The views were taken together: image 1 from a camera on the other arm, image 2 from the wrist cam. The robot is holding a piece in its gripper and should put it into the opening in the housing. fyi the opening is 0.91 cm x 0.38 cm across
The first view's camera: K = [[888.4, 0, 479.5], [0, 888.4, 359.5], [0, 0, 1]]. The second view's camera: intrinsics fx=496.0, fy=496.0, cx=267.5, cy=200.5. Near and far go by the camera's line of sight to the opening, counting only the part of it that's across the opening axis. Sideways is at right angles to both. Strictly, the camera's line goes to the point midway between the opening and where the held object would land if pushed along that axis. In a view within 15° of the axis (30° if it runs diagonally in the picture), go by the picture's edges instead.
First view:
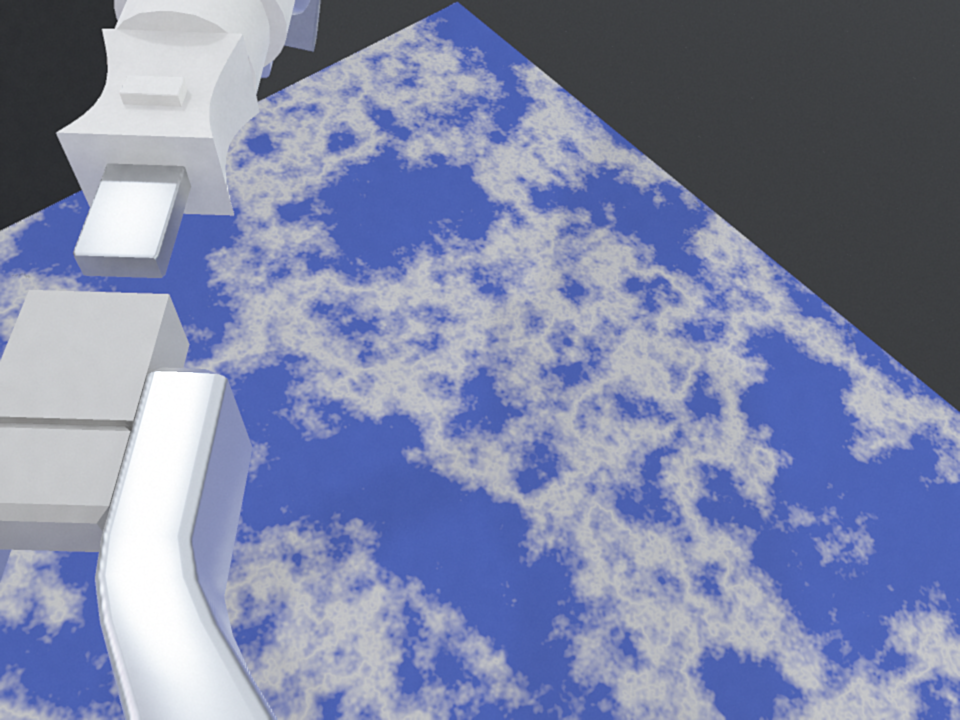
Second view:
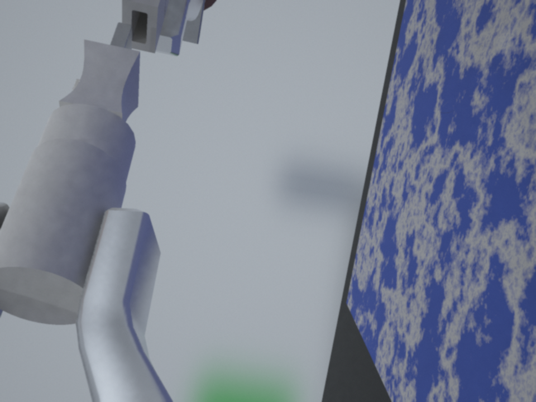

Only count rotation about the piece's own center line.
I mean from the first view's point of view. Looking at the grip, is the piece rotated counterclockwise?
Yes
